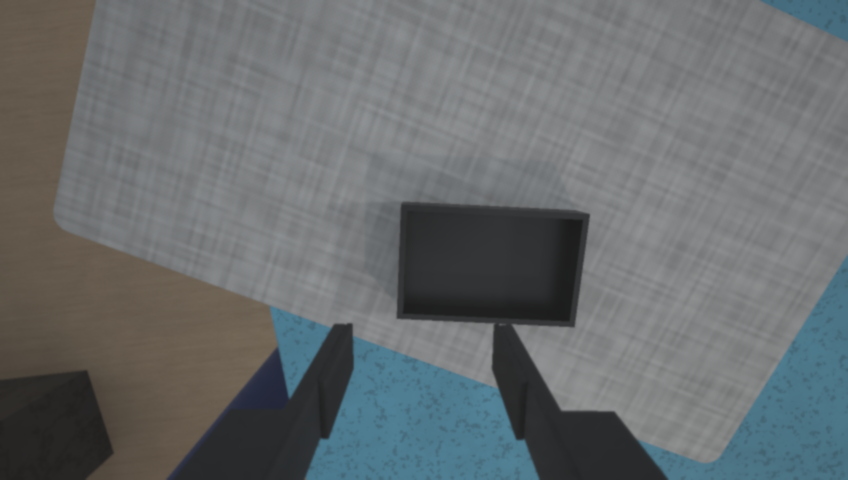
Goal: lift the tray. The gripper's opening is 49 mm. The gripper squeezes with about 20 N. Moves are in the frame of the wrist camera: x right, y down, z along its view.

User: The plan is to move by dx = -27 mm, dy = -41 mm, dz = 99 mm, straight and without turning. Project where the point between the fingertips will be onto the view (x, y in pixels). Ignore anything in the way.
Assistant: [381, 234]

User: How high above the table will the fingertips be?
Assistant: 28 mm

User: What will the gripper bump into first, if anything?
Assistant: Nothing

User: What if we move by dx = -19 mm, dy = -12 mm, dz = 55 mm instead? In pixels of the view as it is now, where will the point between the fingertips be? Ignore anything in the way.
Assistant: [385, 289]

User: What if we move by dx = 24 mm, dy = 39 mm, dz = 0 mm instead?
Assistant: [490, 455]
